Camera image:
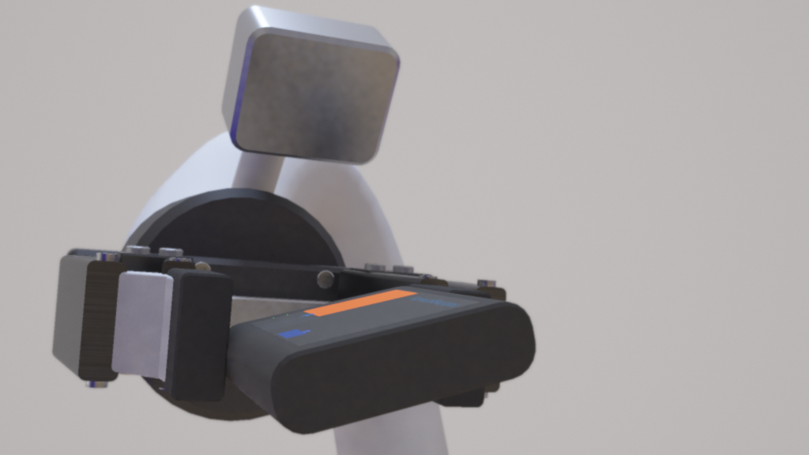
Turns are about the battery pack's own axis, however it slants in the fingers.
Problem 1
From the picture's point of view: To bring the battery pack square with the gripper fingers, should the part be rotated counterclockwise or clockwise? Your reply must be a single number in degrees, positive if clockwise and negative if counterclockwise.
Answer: 16
